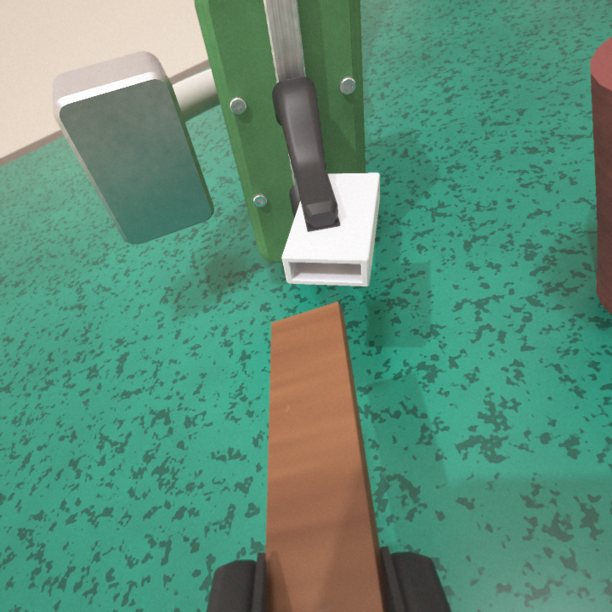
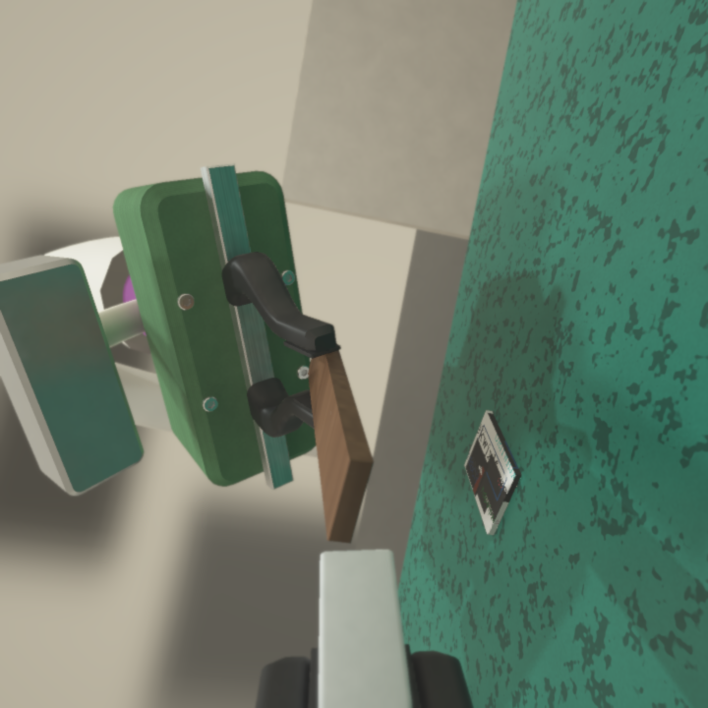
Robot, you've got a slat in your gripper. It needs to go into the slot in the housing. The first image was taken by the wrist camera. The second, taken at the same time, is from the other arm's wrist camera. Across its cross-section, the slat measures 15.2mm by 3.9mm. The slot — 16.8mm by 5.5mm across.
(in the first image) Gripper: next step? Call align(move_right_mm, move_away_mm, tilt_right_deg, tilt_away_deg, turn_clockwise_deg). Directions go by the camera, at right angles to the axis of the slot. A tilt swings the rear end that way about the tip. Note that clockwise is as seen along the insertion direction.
align(1.7, -0.2, -12, 8, 15)
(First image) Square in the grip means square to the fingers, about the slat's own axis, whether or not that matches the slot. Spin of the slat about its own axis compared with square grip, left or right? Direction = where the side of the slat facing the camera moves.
left
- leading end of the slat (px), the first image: (307, 317)
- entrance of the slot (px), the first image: (325, 272)
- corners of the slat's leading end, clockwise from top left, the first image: (271, 322), (337, 300), (343, 313), (278, 333)
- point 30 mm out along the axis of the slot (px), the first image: (301, 378)
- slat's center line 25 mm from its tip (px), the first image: (313, 416)
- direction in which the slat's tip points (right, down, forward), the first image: [-0.04, -0.66, 0.75]
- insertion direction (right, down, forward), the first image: [0.18, -0.73, 0.66]
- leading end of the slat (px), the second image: (350, 502)
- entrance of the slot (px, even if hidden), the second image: (356, 597)
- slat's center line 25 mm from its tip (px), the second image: (335, 429)
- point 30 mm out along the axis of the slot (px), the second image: (348, 443)
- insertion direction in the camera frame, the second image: [0.04, 0.54, -0.84]
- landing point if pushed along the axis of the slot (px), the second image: (354, 589)
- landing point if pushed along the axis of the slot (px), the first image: (318, 271)
